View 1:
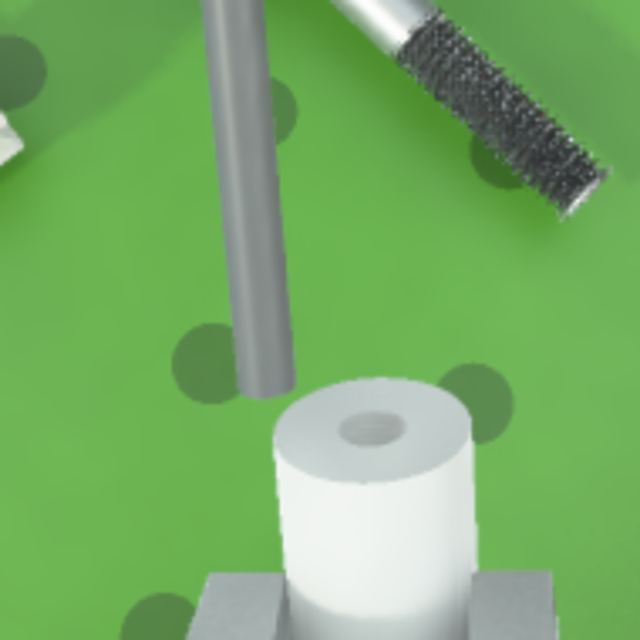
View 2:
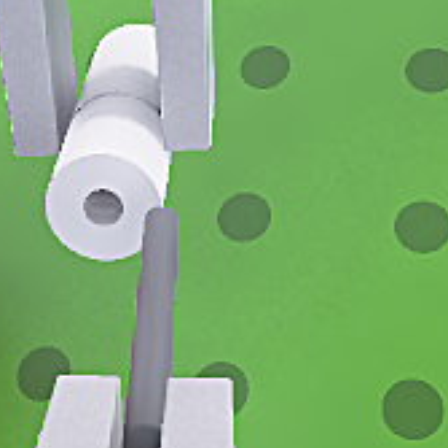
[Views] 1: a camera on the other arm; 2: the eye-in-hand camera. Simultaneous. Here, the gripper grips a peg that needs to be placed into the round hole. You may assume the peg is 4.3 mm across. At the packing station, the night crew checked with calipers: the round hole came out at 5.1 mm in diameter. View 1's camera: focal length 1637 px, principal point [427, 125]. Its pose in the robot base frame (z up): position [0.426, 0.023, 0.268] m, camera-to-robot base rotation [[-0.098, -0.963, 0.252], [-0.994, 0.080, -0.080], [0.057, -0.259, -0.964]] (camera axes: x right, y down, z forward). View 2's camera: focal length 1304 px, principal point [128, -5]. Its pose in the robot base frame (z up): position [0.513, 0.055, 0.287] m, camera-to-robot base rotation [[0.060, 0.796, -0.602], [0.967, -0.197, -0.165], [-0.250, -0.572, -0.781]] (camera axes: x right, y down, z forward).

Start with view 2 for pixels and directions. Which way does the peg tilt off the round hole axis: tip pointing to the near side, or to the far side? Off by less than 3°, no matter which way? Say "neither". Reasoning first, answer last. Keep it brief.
If it were straight, the peg would be seen about 28° from end-on
It's seen about 34° from end-on
Its rear end leans 34 - 28 = 6° to the far side, so its tip points to the near side
Final answer: near side
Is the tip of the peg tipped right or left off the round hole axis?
left
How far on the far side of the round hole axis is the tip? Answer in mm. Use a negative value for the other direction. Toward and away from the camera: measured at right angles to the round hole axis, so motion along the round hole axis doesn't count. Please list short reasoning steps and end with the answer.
View 2: tip at [161, 221], round hole at [103, 207]
View 1: tip at [267, 386], round hole at [372, 428]
Let g be the gap along the axis, d the offset away from view 2's camera, and s the offset to the right in view 2
s ≈ 7.4 mm
In view 2 it looks -0.2 mm out along the axis: 0.47 g + 0.88 d - 0.04 s = -0.2
In view 1 it looks 3.6 mm out along the axis: 0.85 g + 0.48 d + 0.2 s = 3.6
Solving: g = 3.5 mm, d = -1.8 mm
Final answer: -1.8
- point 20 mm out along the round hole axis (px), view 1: [356, 181]
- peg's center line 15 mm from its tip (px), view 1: [249, 193]
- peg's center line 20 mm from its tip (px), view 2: [153, 326]
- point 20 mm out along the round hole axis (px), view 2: [82, 291]
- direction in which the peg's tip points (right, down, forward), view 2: [0.07, -0.41, 0.91]
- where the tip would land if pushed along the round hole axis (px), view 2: [163, 207]
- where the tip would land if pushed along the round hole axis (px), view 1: [271, 427]
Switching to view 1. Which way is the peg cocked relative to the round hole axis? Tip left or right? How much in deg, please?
0°
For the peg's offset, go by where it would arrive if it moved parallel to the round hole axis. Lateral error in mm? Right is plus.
-7.5 mm
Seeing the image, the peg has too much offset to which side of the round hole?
The left
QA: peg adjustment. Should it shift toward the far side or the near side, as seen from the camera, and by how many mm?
Near side, 1.4 mm
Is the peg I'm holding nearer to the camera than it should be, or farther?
It's farther than it should be.
